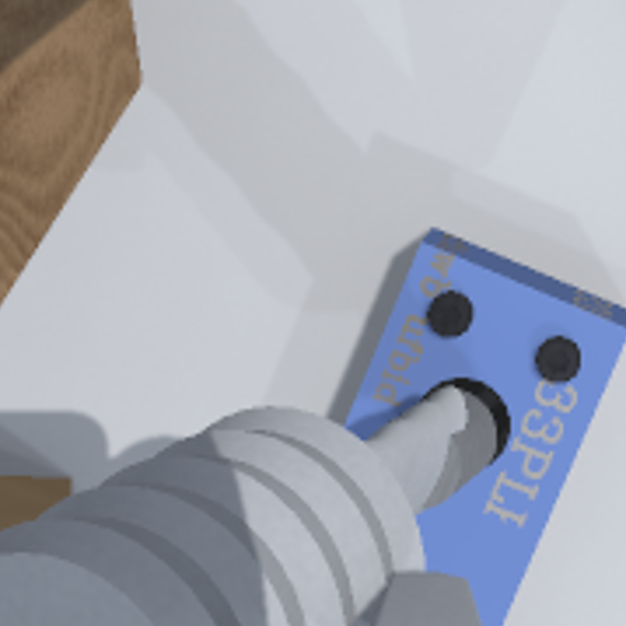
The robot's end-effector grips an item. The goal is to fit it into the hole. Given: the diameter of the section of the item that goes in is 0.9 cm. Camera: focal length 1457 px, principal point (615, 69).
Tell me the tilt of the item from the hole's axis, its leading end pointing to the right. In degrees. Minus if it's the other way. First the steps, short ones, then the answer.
Leading end at (460, 429)
30 mm back along its center line: (310, 538)
If it were straight, that would be at (417, 548)
The difference has a component of 104.9 px to the left
At about 12.55 px/mm, that's 104.9 / 12.55 = 8.4 mm
Its rear end leans asin(8.4 / 30) = 16° that way, so its leading end points to the right
So: 16

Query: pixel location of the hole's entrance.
(461, 425)

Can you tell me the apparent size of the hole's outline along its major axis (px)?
92

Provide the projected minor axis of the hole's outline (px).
89

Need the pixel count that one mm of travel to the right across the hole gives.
9.9

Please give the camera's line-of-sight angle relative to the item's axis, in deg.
29

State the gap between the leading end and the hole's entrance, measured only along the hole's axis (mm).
1.3

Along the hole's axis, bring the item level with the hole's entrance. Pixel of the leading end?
(461, 425)

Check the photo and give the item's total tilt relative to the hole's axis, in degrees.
17
